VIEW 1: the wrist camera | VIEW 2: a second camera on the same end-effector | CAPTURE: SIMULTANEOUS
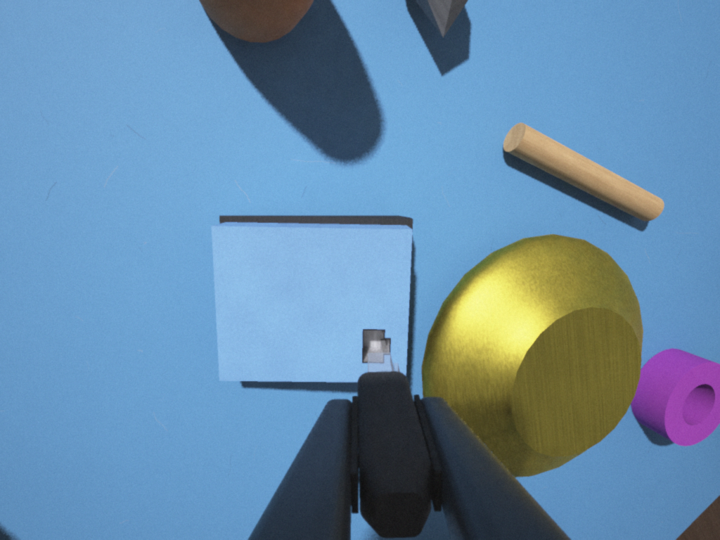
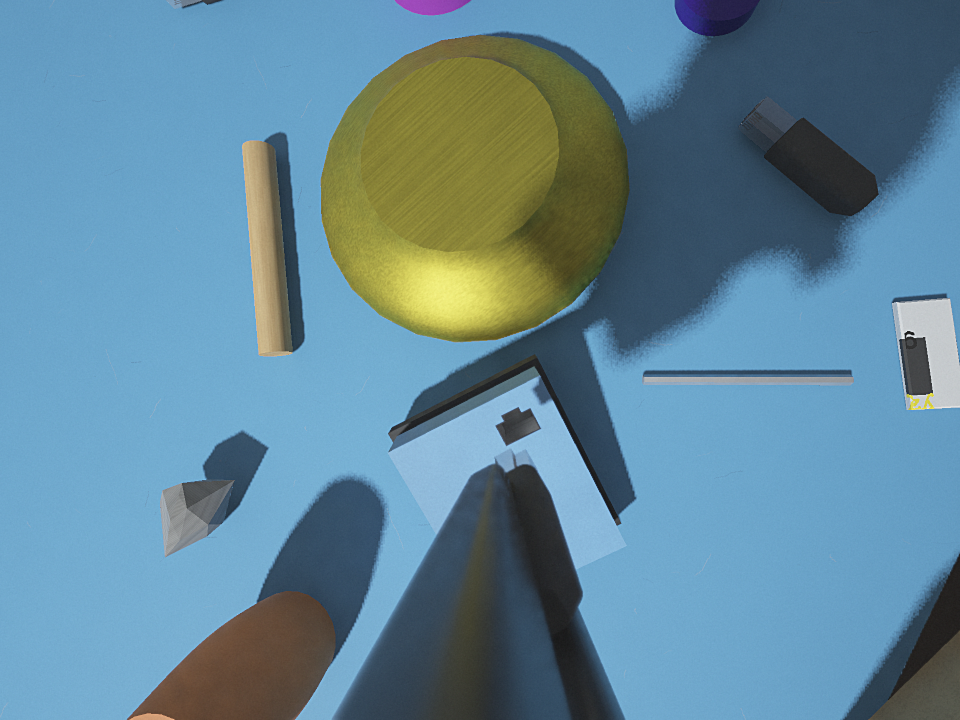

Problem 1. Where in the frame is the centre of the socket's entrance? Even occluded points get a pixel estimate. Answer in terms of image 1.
[373, 346]
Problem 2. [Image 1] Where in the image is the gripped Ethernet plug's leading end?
[379, 370]
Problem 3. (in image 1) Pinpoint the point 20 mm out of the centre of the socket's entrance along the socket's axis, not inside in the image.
[376, 370]
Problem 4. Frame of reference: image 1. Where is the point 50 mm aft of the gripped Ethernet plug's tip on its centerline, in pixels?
[396, 496]
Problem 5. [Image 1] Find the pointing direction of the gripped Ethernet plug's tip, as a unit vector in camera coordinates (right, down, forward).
[-0.01, -0.19, 0.98]
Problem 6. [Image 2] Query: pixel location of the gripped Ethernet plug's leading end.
[512, 468]
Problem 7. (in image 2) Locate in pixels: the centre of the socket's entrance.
[518, 427]
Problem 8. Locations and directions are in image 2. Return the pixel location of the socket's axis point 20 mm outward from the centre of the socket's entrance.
[523, 449]
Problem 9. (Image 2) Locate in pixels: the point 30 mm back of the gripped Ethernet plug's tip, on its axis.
[522, 529]
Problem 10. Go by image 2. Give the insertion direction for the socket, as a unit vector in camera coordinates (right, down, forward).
[-0.01, -0.18, 0.98]
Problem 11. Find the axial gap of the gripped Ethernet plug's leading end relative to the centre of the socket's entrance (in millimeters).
30 mm
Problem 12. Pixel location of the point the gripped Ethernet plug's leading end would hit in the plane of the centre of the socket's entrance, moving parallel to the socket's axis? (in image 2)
[506, 432]
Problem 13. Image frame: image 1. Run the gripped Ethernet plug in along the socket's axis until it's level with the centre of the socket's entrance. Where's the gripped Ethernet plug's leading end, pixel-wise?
[374, 335]
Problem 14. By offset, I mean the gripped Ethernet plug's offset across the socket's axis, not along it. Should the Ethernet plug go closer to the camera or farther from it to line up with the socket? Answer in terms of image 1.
Farther
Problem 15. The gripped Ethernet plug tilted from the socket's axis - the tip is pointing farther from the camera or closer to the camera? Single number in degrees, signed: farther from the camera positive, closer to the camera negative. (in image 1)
0
